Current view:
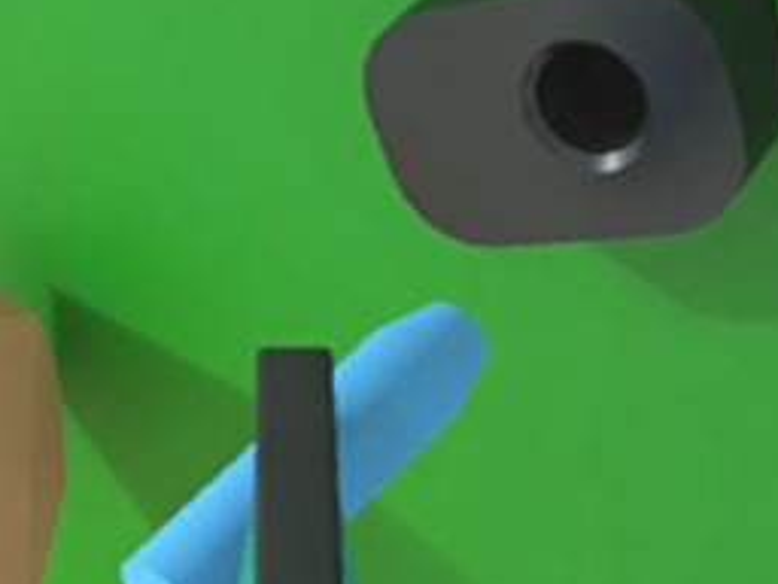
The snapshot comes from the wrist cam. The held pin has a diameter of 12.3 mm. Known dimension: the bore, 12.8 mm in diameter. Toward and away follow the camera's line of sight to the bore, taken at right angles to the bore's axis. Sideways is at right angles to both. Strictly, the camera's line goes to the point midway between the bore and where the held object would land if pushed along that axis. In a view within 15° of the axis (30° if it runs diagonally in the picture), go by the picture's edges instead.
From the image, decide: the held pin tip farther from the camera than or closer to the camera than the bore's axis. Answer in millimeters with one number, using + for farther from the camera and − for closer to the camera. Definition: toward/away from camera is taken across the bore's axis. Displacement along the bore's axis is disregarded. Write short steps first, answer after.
Tip at x=456, y=333, bore at x=584, y=106
Gap along the axis ≈ 20.7 mm
Pushed straight in, it lands at x=541, y=234
Its miss has a component of 124.6 px farther from the camera
Scale that way ≈ 7.27 px/mm
Offset = 124.6 / 7.27 = 17.1 mm
So: 17.1
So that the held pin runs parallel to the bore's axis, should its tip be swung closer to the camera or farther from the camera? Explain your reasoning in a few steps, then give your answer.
Tip at x=456, y=333
30 mm back along its center line: x=271, y=510
If it were straight, that would be at x=311, y=503
The difference has a component of 37.8 px farther from the camera
At about 5.94 px/mm, that's 37.8 / 5.94 = 6.4 mm
Its tail end leans asin(6.4 / 30) = 12° that way, so its tip points closer to the camera
So: farther
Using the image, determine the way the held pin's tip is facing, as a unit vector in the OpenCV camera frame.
[0.67, -0.63, 0.38]
